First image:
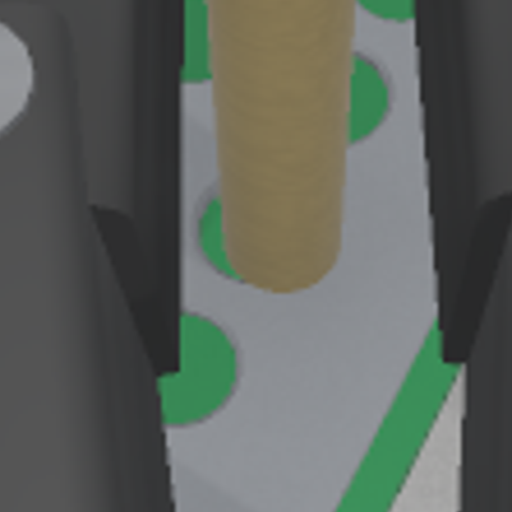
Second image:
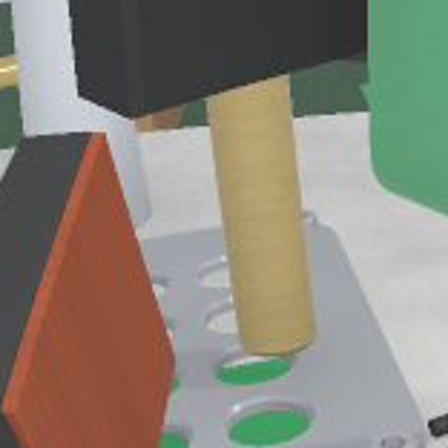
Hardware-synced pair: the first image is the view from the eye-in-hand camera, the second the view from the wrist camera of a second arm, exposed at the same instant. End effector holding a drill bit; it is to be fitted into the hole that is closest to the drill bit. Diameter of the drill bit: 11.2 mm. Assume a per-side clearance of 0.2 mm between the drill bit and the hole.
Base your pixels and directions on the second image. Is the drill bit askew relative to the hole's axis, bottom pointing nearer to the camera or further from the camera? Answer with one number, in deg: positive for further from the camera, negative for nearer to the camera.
-5
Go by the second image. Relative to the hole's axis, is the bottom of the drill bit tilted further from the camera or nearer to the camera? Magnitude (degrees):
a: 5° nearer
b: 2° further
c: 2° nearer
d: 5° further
a
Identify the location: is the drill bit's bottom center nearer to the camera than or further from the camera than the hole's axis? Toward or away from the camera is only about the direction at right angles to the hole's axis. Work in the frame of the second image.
Nearer
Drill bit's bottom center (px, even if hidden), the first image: (282, 245)
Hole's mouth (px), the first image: (256, 223)
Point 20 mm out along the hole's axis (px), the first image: (242, 134)
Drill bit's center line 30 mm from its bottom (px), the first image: (281, 74)
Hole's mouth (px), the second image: (252, 362)
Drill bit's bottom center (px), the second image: (279, 344)
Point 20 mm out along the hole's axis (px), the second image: (234, 234)
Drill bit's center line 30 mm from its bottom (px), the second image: (252, 138)
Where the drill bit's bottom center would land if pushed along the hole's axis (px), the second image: (281, 363)
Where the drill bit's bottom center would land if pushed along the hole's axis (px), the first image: (283, 257)
